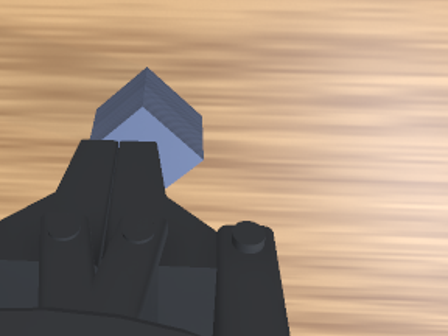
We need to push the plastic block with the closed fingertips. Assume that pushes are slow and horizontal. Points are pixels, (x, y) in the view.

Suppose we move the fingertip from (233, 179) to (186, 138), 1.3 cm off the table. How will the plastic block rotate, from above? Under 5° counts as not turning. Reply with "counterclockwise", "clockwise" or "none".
counterclockwise
